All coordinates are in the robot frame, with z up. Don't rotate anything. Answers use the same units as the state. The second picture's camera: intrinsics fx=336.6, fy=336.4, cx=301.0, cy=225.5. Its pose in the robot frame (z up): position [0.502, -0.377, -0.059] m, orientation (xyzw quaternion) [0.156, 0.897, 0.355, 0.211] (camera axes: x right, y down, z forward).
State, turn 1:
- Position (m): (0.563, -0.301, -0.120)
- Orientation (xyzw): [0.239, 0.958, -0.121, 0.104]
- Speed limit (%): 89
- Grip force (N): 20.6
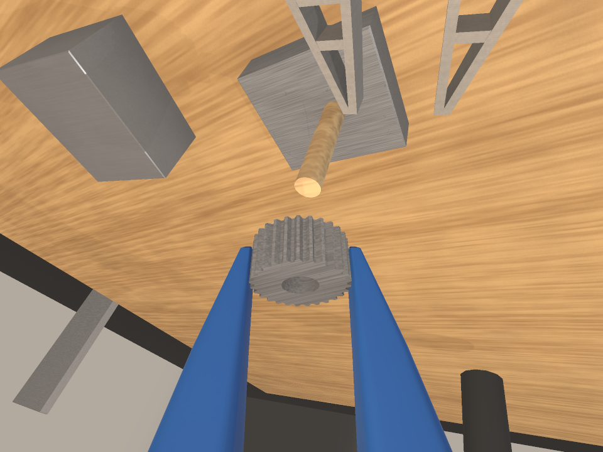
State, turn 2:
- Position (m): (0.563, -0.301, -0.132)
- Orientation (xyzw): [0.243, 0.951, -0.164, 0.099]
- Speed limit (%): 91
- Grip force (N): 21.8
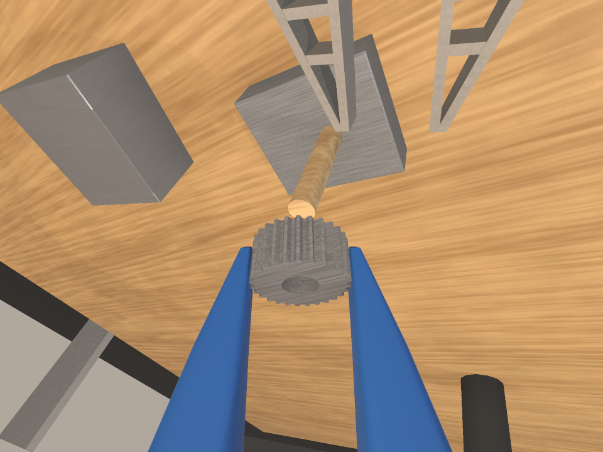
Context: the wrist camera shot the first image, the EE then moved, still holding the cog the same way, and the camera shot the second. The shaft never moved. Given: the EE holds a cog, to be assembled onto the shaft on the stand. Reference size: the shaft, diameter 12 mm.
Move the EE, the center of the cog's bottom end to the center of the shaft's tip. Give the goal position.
(0.570, -0.300, -0.154)
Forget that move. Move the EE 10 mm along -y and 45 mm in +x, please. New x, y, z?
(0.608, -0.311, -0.132)
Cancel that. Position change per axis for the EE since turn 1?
(0.000, 0.000, -0.012)
